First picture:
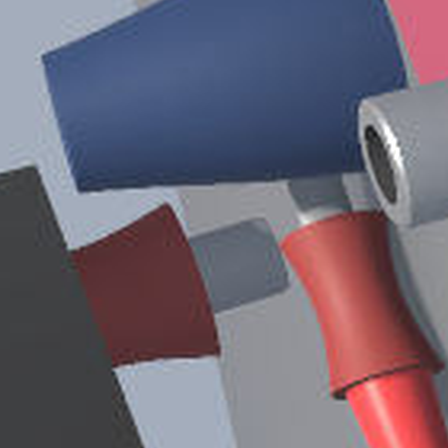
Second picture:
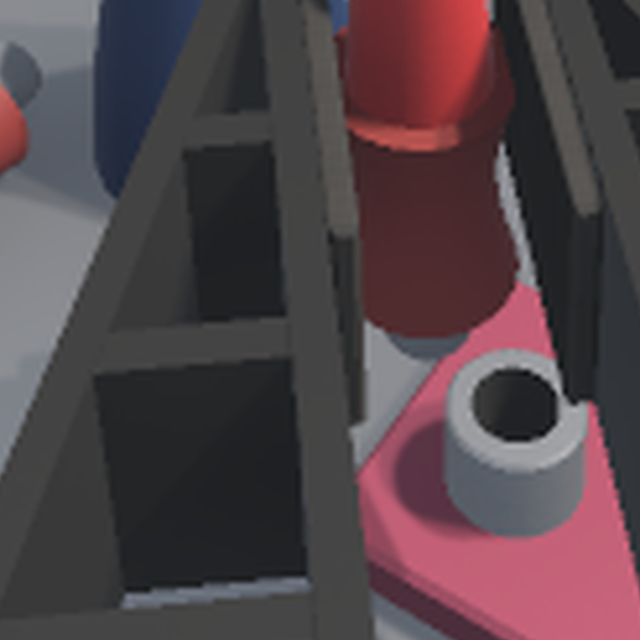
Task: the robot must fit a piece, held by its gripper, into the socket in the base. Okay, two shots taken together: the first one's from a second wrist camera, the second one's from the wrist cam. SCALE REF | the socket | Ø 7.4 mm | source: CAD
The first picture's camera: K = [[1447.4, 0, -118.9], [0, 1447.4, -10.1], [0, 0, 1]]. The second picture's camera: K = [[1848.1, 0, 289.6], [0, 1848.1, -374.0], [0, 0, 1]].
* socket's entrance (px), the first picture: (380, 164)
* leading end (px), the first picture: (274, 253)
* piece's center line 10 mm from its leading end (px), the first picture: (170, 285)
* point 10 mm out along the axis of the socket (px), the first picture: (270, 192)
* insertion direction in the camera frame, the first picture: [0.97, -0.25, -0.06]
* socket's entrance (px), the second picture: (515, 404)
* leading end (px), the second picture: (427, 324)
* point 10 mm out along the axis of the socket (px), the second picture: (517, 321)
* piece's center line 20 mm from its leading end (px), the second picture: (422, 152)
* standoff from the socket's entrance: 10.5 mm
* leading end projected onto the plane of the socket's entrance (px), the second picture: (428, 411)
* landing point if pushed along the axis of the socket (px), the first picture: (386, 225)

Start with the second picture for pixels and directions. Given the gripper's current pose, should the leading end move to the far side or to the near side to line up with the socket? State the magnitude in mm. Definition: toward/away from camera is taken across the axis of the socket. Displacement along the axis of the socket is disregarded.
1.0 mm to the far side

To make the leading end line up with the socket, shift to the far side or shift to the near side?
far side

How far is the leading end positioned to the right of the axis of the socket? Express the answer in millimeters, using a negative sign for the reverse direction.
-7.2

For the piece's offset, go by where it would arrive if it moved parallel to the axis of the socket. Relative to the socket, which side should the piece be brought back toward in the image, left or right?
Right

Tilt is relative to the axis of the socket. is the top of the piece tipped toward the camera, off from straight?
yes

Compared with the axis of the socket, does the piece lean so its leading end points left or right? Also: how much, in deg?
0°

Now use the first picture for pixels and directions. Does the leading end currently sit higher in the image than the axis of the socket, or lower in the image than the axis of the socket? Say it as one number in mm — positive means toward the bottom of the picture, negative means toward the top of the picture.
5.3
